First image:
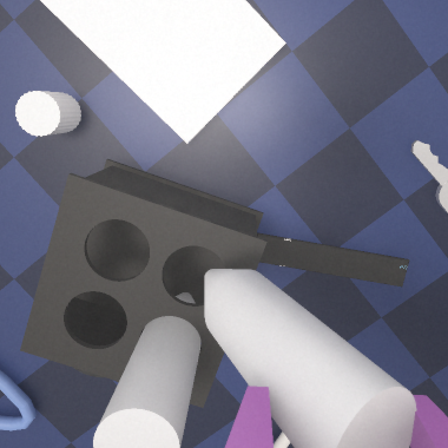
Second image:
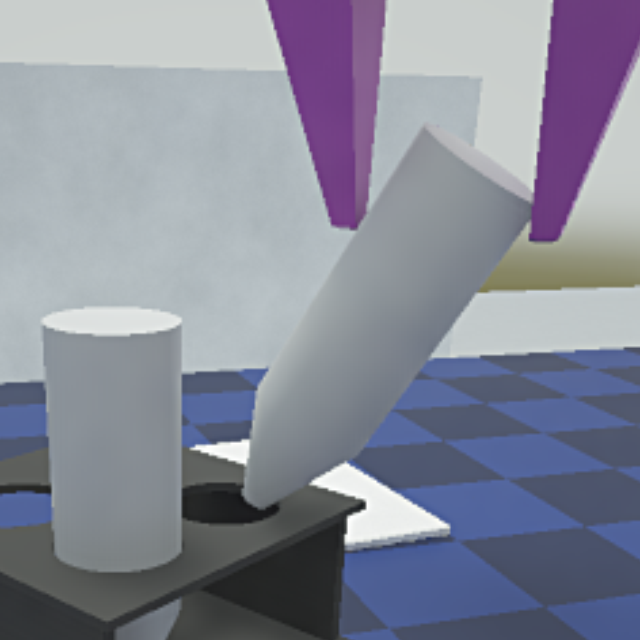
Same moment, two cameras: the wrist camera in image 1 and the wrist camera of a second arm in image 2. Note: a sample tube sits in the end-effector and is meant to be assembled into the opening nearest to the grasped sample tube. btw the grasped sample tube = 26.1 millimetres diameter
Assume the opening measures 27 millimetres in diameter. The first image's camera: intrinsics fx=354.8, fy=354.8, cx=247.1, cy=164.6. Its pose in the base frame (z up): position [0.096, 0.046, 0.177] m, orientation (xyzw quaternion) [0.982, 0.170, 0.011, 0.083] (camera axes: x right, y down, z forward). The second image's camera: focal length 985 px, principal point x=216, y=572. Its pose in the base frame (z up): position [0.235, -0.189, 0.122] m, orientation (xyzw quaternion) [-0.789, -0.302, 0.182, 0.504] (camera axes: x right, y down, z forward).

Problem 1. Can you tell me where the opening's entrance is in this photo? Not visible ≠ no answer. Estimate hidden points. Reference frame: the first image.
x=194, y=276
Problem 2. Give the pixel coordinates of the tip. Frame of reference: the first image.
x=211, y=276
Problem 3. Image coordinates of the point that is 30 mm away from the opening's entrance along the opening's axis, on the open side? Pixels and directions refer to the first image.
x=180, y=319
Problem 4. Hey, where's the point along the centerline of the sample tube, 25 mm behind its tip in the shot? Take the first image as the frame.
x=241, y=306
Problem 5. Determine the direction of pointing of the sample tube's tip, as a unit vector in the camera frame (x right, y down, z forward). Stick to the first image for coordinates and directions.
[-0.50, -0.15, 0.85]
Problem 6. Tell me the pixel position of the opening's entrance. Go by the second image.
x=223, y=502
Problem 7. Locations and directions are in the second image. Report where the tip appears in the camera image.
x=255, y=498
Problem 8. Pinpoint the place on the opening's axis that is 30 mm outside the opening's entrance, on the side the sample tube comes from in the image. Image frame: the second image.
x=226, y=373
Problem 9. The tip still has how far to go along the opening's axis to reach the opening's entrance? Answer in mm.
2 mm
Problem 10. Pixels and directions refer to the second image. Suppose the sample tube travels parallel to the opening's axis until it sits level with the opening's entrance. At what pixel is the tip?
x=254, y=506
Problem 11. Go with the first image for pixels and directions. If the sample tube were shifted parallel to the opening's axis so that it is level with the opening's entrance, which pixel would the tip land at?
x=212, y=274
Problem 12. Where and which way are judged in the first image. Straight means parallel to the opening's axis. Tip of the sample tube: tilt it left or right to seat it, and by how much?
Right by 29°
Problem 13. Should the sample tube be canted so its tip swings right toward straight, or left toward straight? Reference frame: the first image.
Right
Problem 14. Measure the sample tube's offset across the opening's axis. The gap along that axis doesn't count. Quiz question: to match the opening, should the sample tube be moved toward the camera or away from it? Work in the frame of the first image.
Away from it
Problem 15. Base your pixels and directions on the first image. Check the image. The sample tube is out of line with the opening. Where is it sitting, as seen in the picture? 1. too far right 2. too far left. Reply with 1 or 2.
1
